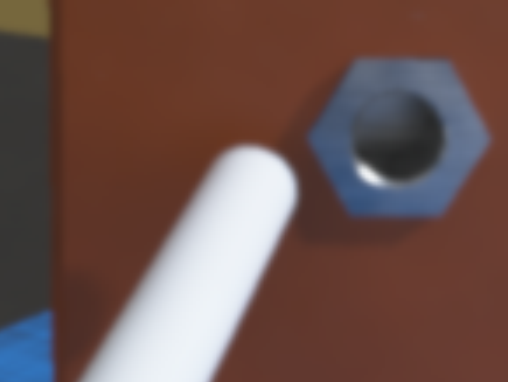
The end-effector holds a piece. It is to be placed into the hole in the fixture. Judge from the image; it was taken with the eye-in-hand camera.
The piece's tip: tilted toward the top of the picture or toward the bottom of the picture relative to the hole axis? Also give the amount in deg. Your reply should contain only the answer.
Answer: up, 11 degrees
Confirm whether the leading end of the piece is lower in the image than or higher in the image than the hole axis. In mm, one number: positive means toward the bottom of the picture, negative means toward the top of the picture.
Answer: 5.1
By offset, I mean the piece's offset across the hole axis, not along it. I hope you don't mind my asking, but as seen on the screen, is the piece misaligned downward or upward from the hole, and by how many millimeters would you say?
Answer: Downward, 5.1 mm
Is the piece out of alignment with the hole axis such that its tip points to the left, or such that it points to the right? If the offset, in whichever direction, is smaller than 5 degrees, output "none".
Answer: right
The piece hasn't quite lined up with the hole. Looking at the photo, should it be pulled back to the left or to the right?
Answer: It should be pulled back to the right.
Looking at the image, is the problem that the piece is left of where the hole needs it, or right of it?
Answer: It's left of it.
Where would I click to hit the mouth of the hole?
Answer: (399, 138)
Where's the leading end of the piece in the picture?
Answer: (251, 188)
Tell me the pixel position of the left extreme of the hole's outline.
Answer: (352, 138)
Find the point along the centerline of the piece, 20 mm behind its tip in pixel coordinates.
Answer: (207, 270)
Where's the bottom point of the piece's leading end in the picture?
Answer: (253, 228)
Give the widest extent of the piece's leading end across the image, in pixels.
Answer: 89 px
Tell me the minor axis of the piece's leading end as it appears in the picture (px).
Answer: 77 px
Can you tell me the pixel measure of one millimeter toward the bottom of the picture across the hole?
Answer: 8.2
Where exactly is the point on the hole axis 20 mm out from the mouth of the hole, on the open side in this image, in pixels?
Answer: (425, 181)
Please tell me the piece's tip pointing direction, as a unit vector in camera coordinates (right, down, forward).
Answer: [0.26, -0.42, 0.87]
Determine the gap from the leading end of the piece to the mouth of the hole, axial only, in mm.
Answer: 3.5 mm
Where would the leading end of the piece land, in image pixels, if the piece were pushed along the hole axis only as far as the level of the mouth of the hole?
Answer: (250, 180)
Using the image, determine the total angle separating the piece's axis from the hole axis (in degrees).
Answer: 20 degrees
